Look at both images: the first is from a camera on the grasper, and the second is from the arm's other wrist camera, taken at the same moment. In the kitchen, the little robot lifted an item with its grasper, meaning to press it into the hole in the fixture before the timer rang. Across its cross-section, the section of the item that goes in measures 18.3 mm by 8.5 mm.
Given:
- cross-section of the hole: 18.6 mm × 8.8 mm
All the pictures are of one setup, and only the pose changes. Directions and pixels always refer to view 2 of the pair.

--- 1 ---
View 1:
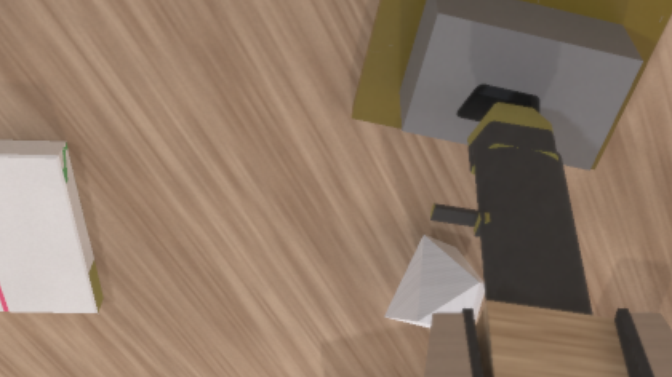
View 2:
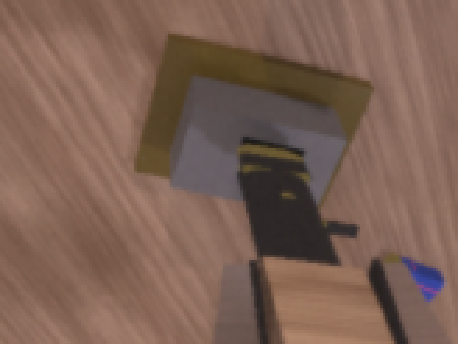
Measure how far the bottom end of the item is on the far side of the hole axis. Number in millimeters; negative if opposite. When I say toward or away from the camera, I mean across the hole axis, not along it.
-2
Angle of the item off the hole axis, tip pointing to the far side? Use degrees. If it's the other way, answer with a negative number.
7
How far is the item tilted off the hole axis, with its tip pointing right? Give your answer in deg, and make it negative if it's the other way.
-4

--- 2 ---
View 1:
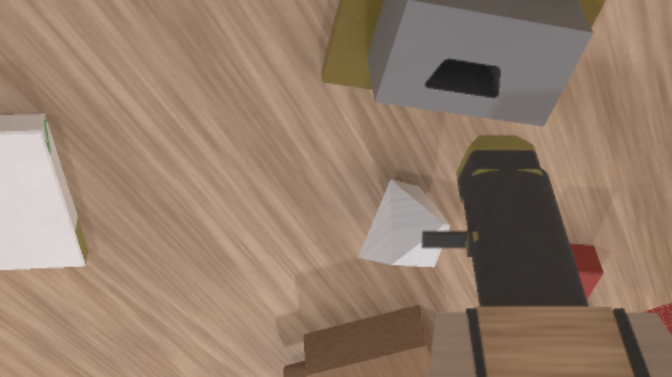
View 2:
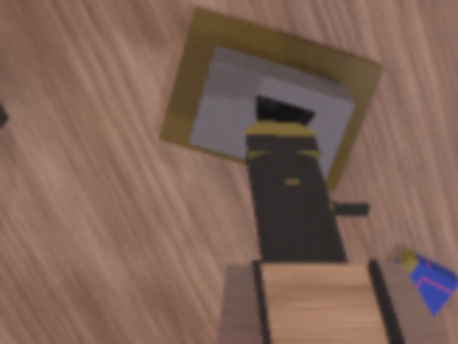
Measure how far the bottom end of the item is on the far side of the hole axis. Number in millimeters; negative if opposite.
-4
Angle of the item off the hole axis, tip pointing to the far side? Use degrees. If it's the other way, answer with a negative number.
-11
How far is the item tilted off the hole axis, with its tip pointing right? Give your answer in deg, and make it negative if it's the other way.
-4

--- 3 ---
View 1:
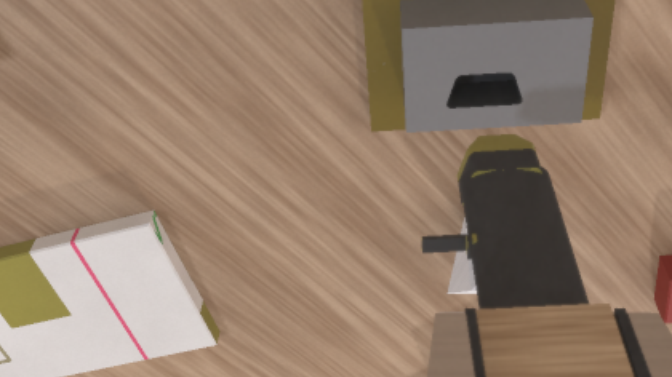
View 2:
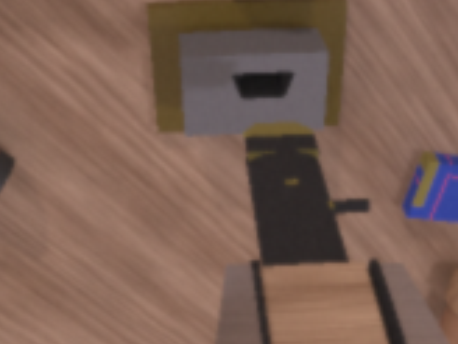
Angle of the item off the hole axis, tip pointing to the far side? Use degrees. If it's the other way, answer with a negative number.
0
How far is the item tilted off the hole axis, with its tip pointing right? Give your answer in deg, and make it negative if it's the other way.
0

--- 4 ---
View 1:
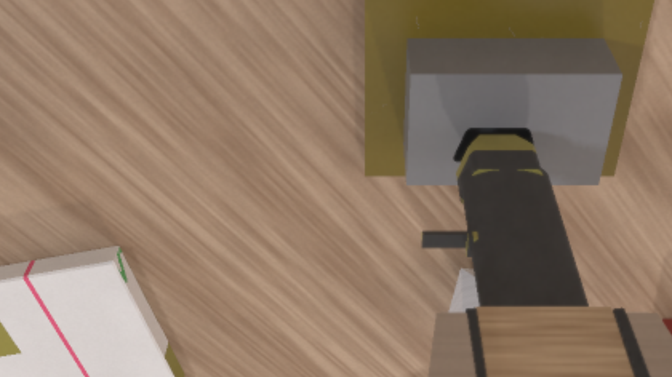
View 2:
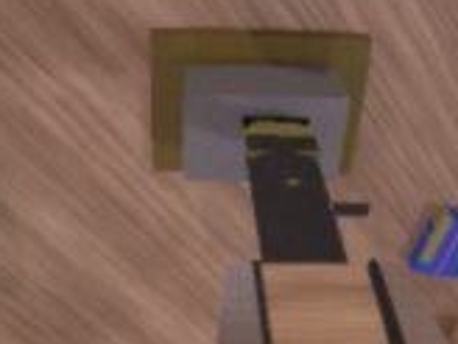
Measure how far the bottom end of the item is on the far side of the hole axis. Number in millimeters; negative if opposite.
0
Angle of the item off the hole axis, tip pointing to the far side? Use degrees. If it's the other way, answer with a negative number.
0
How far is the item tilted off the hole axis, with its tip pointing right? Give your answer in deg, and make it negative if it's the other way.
0
